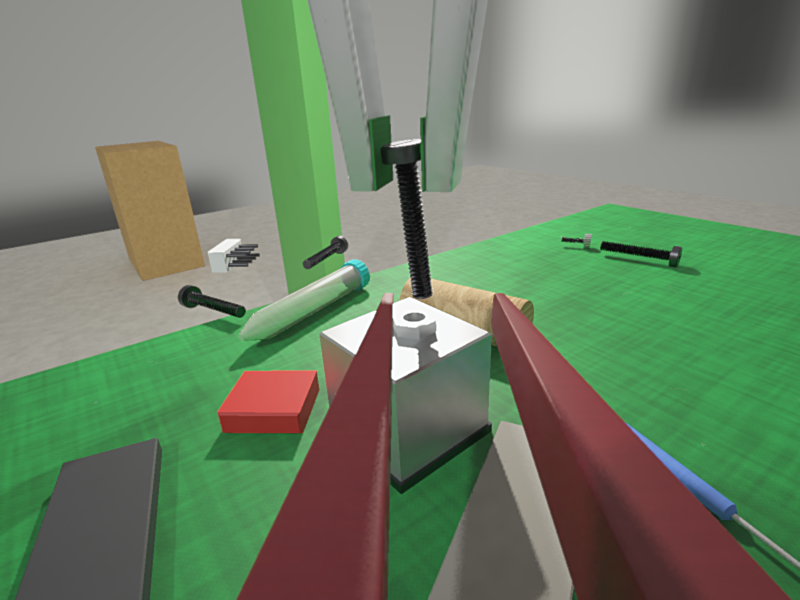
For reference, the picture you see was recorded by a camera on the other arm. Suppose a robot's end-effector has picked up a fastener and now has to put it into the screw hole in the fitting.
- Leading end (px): (422, 295)
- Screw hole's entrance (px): (414, 317)
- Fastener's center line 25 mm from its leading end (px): (414, 229)
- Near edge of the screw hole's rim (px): (414, 322)
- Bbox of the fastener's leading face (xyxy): [412, 290, 433, 299]
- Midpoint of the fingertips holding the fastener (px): (406, 185)
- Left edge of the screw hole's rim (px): (402, 317)
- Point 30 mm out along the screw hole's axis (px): (411, 238)

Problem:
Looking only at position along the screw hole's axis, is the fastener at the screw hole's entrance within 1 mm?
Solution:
No
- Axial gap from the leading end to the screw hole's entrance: 7.3 mm
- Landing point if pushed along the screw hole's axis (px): (423, 312)

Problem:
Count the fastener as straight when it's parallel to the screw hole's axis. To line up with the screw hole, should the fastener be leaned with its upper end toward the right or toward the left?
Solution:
Its upper end should be leaned toward the right.

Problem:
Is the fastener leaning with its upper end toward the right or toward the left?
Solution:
Its upper end is leaning toward the left.

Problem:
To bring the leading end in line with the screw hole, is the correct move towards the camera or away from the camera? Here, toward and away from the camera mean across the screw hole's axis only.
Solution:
Towards

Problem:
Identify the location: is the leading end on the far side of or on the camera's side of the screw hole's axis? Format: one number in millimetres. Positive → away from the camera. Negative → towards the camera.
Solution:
+3.2
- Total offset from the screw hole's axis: 4.7 mm
